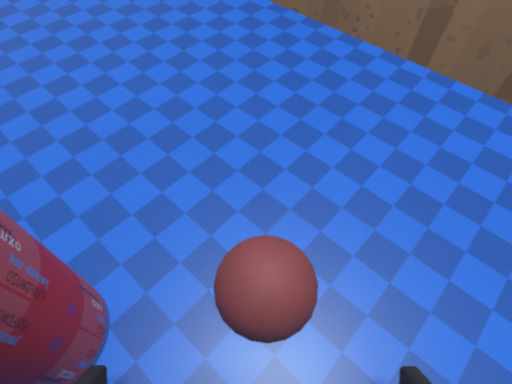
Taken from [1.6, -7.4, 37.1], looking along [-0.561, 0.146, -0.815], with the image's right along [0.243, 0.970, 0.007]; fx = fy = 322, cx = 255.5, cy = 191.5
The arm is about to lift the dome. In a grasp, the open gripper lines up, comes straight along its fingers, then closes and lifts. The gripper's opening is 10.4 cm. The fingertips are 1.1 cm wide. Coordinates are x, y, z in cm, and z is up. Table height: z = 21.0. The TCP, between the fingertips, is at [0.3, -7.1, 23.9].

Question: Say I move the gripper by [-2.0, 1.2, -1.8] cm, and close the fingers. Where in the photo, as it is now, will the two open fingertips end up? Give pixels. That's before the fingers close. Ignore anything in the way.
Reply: [151, 322] and [386, 323]

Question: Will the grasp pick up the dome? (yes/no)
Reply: no

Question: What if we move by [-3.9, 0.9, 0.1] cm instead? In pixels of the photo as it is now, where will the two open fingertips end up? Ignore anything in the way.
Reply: [130, 268] and [374, 269]

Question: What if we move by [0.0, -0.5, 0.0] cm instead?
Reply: [91, 381] and [385, 382]

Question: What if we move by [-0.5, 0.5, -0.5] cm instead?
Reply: [127, 359] and [400, 360]
